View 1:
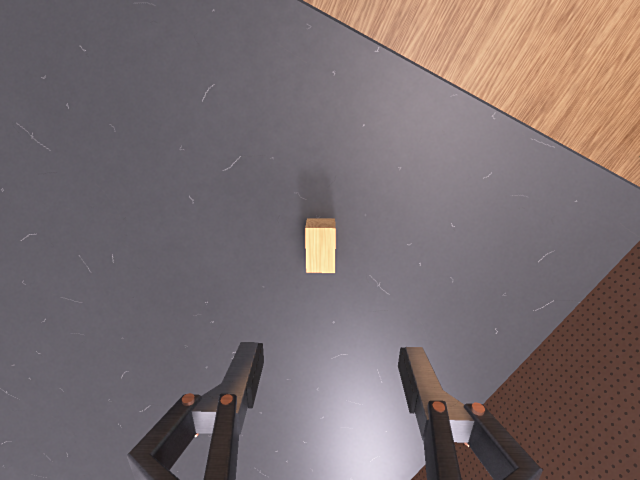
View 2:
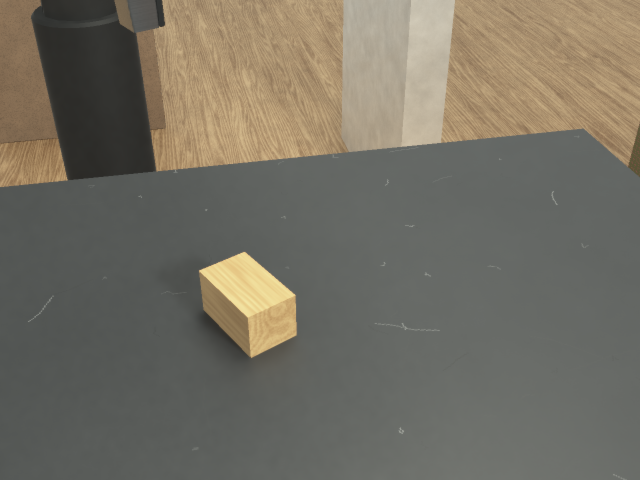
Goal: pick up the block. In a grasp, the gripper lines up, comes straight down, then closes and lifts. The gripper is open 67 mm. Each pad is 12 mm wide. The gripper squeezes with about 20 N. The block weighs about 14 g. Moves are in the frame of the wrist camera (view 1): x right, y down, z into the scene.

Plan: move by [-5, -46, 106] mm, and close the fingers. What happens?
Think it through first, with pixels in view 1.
Open fingertips: [280, 252] and [361, 254]
Their height above the table: 30 mm
Way in: clear.
Between the pads: nothing. They close 7 mm short of it.
Answer: The fingers miss it, and close on air.
